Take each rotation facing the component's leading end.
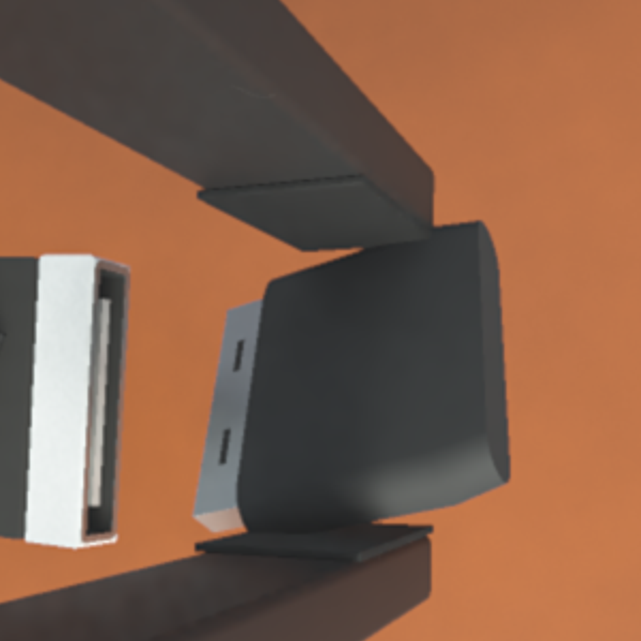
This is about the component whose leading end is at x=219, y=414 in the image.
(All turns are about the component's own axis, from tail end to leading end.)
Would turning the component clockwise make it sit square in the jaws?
Yes
